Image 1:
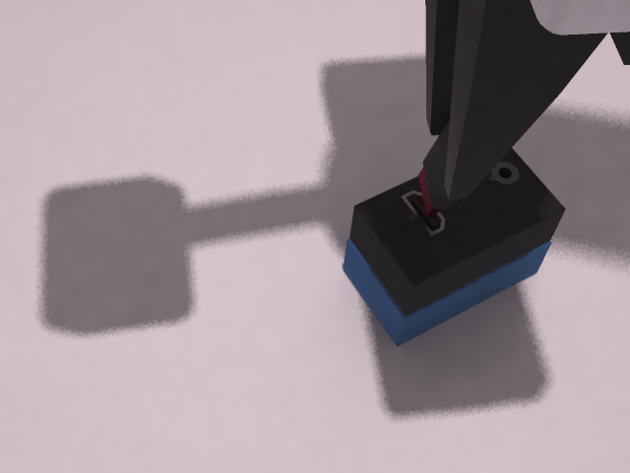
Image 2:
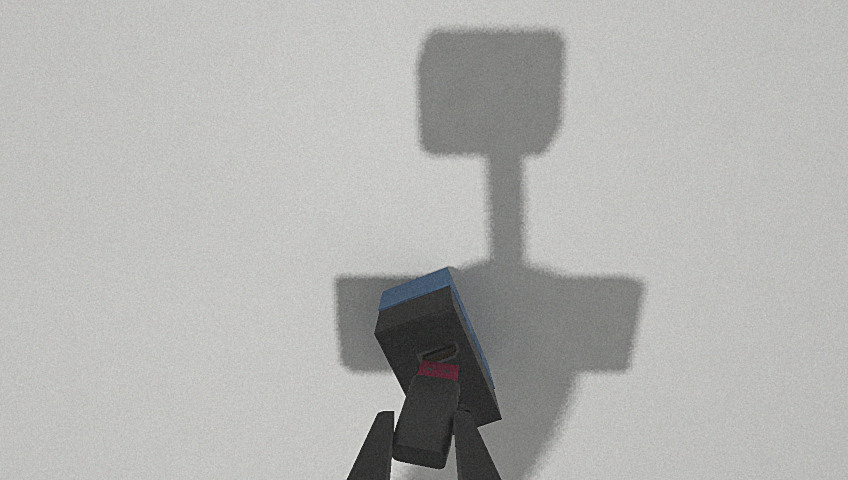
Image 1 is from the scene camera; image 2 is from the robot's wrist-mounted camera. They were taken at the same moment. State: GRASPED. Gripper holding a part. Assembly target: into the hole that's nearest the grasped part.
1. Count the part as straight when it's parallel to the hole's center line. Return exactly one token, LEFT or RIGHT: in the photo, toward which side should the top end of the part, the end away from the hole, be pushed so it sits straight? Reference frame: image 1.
LEFT

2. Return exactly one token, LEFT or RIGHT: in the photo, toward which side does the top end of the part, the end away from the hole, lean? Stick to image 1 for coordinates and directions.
RIGHT

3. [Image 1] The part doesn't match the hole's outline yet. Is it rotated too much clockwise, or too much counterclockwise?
It's rotated too much clockwise.

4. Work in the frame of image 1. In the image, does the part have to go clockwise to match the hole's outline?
No.

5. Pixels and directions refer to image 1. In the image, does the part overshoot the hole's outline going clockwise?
Yes.

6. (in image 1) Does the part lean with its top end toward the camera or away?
toward

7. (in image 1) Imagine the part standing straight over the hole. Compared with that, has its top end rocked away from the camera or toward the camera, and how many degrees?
Toward the camera, 9.4 degrees.

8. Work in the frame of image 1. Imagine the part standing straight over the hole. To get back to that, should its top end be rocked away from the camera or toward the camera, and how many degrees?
Away from the camera, 9.4 degrees.
